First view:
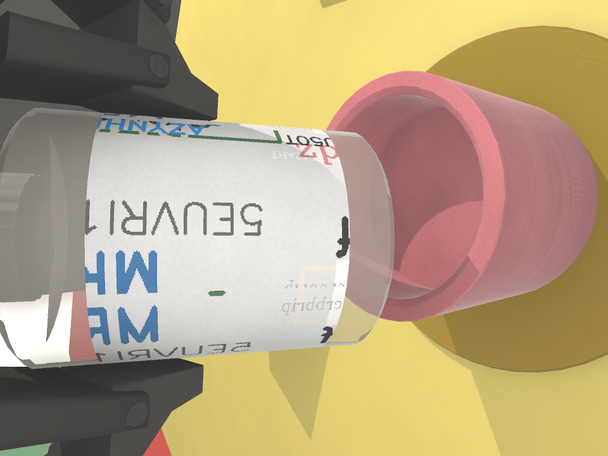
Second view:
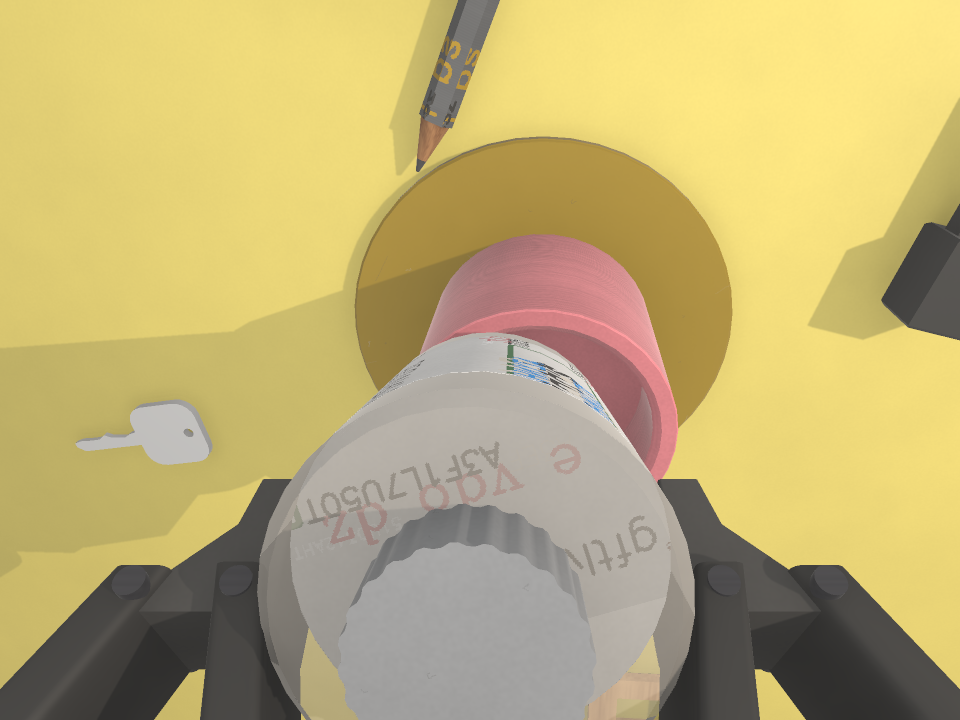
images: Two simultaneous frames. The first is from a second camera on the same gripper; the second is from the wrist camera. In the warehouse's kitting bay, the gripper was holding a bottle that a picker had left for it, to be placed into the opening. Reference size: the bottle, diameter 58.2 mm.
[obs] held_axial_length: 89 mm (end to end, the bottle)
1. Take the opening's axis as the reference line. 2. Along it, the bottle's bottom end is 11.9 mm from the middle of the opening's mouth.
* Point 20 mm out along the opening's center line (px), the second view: (534, 484)
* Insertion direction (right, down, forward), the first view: [0.80, -0.03, 0.61]
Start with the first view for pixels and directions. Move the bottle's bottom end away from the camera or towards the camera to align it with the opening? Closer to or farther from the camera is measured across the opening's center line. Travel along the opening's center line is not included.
Towards
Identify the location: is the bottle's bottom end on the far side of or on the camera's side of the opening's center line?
Far side
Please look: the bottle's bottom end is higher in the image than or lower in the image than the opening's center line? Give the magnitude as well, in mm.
Lower, 11.1 mm
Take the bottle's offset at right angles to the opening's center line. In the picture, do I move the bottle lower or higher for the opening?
Move it higher in the picture.
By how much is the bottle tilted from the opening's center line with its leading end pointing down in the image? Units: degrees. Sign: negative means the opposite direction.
2
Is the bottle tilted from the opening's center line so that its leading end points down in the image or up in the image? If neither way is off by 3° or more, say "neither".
neither
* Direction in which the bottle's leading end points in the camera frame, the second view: [0.05, -0.14, 0.99]
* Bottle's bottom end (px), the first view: (347, 237)
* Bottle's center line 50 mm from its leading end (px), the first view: (161, 237)
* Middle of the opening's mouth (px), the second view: (536, 435)
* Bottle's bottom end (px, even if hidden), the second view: (490, 450)
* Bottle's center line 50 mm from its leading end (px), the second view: (481, 530)
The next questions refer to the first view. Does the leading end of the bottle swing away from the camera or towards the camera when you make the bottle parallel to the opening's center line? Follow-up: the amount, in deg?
Away, 21°
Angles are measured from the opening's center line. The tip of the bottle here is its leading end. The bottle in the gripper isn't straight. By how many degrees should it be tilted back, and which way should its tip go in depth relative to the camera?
21°, tip away from the camera
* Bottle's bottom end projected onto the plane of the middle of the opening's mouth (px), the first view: (376, 236)
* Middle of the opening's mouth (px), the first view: (383, 198)
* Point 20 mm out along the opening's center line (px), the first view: (332, 197)
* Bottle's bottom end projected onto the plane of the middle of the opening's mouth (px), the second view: (494, 423)
